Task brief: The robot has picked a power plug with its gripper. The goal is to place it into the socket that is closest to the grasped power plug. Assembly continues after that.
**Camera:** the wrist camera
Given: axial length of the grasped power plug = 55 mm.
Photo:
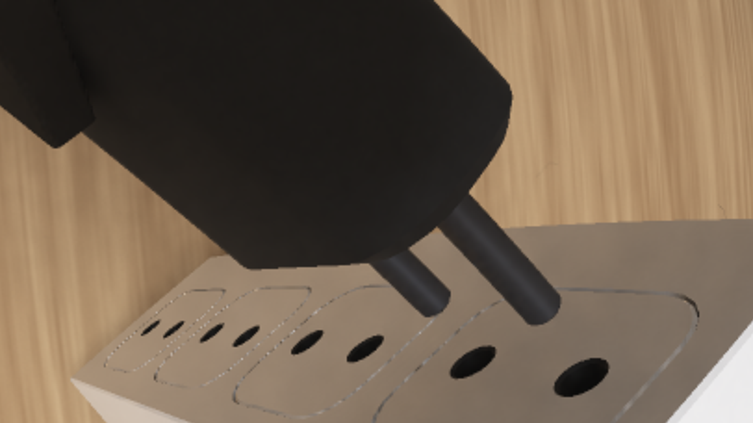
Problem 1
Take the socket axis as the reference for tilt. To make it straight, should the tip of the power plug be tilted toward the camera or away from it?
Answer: The tip should be tilted 7.1° toward the camera.
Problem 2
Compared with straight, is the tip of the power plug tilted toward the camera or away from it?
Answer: The tip is tilted 7.1° away from the camera.
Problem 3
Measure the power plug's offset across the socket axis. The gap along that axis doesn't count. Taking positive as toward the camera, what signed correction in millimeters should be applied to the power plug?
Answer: +1.0 mm
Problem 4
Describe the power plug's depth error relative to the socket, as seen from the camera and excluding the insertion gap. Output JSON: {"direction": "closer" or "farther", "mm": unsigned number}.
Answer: {"direction": "farther", "mm": 1.0}
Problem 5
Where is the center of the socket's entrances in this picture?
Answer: (523, 368)
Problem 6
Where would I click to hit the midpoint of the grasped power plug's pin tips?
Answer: (488, 308)
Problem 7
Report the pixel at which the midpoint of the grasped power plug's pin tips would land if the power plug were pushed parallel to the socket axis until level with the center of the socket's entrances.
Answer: (521, 364)
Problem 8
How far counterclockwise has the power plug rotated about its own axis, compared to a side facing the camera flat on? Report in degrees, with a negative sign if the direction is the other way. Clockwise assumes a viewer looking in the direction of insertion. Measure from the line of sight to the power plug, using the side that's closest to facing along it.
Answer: 24.8
